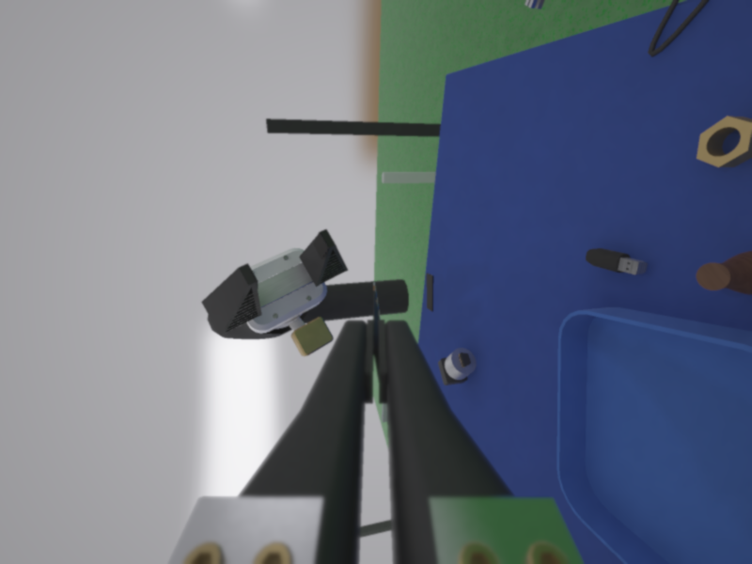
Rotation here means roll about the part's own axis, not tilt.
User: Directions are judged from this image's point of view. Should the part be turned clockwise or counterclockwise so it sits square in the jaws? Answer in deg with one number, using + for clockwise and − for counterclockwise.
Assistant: 8
